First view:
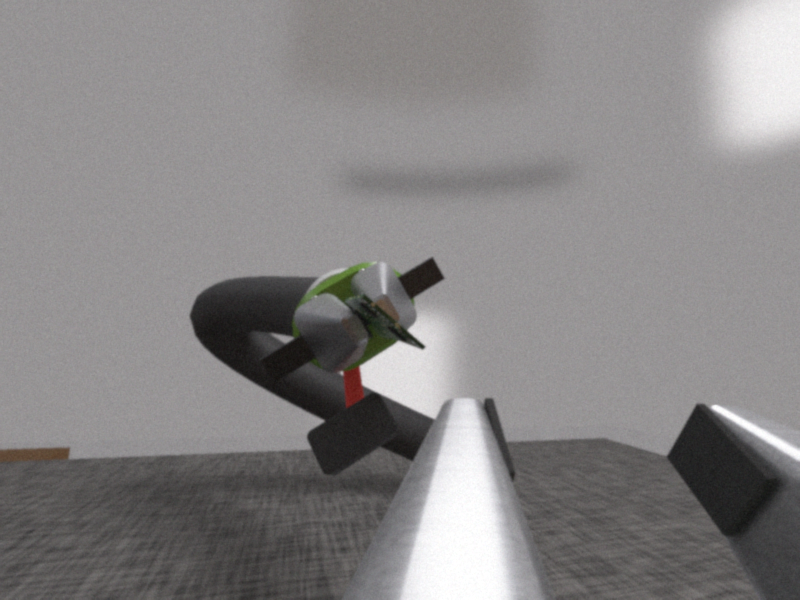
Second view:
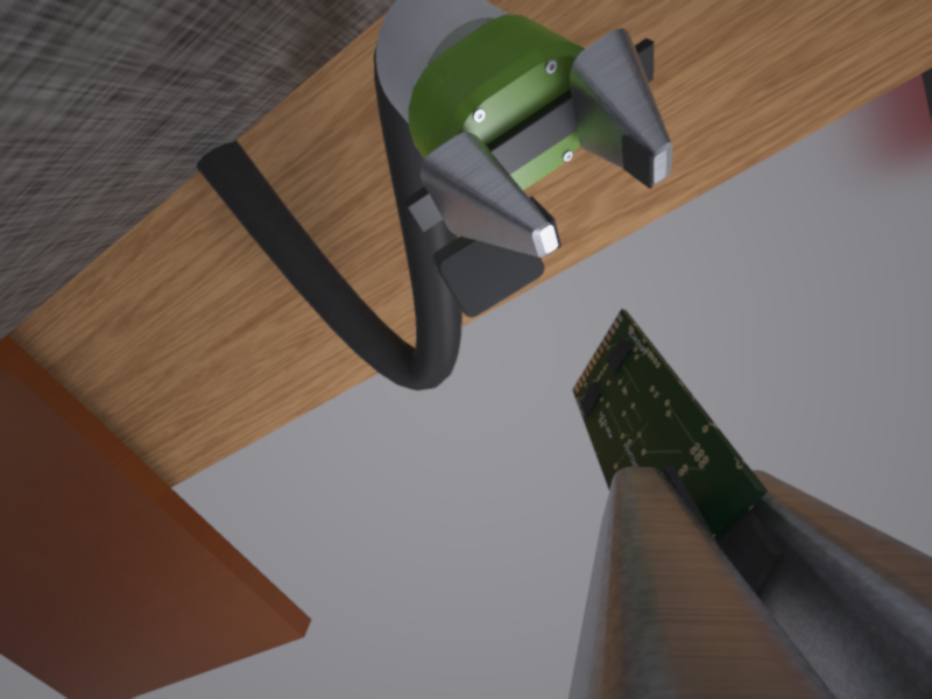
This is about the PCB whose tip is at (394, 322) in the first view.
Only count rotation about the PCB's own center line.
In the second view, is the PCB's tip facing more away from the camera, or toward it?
Away

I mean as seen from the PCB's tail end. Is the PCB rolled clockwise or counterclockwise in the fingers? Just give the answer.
Clockwise

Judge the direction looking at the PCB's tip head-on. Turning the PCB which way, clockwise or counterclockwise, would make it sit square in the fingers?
Clockwise

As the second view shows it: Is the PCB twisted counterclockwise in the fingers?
No

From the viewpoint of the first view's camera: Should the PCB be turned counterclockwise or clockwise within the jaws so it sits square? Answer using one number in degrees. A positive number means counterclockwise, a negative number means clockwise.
-19
